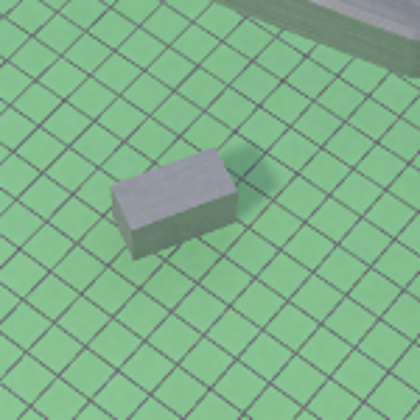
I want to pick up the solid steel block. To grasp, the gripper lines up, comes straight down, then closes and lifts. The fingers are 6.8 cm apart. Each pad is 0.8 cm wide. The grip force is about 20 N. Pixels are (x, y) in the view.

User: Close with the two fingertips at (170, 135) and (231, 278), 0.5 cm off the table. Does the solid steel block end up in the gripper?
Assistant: Yes.
